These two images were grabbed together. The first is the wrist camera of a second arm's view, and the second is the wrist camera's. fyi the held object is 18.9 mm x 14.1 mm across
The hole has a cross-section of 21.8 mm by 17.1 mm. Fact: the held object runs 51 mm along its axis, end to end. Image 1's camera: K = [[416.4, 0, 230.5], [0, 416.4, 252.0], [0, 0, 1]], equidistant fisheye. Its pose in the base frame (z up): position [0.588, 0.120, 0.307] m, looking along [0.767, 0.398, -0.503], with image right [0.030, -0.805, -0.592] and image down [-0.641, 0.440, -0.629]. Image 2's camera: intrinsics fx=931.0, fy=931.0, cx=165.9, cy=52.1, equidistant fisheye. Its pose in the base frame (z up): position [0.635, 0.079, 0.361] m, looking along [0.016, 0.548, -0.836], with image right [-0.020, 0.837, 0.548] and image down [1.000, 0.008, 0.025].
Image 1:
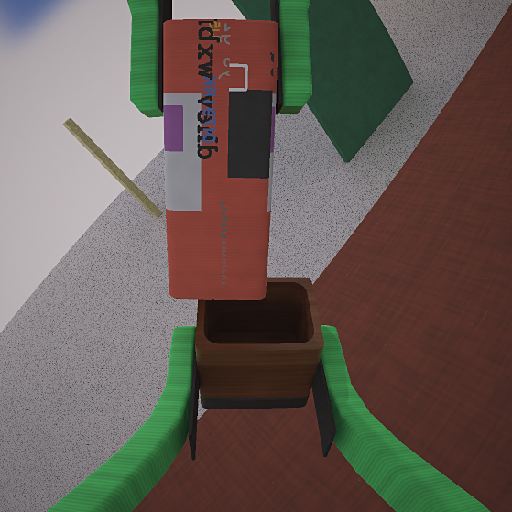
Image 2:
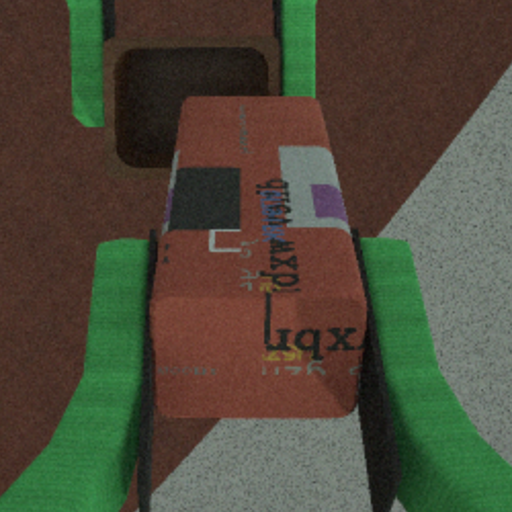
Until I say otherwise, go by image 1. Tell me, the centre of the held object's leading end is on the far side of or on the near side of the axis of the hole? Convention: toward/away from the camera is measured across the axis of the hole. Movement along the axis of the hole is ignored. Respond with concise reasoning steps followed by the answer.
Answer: Tip at (218, 283), hole at (258, 310)
Gap along the axis ≈ 3.2 mm
Pushed straight in, it lands at (218, 294)
Its miss has a component of 15.4 px to the far side
Scale that way ≈ 3.49 px/mm
Offset = 15.4 / 3.49 = 4.4 mm
Answer: Far side
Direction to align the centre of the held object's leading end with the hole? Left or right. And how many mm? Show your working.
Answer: Tip at (218, 283), hole at (258, 310)
Gap along the axis ≈ 3.2 mm
Pushed straight in, it lands at (218, 294)
Its miss has a component of 40.2 px left
Scale that way ≈ 4.81 px/mm
Offset = 40.2 / 4.81 = 8.4 mm
Answer: 8.4 mm right
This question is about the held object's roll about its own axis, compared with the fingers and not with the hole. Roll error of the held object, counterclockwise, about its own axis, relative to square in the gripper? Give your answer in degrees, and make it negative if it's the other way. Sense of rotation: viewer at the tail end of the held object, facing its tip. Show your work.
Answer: Across its tip, its midline runs from (172, 282) to (263, 284)
Square in the fingers, that would run from (173, 281) to (263, 284)
So it's rolled about 1° counterclockwise
Answer: 1
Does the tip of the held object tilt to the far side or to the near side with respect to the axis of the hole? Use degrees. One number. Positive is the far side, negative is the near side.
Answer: -16
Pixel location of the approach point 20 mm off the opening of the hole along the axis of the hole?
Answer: (264, 232)
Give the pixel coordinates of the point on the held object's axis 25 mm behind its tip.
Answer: (219, 163)
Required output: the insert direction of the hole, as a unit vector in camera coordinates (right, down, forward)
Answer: [-0.01, 0.77, 0.64]
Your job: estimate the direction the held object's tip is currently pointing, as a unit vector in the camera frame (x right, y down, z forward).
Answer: [-0.02, 0.92, 0.40]
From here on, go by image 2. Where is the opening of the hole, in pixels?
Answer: (191, 107)
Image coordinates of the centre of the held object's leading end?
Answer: (250, 143)
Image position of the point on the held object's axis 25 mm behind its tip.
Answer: (253, 227)
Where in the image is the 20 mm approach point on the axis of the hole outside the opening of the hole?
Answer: (185, 120)
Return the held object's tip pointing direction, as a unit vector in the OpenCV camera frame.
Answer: [0.07, -0.29, 0.95]
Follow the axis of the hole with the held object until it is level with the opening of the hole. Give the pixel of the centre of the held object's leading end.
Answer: (249, 140)
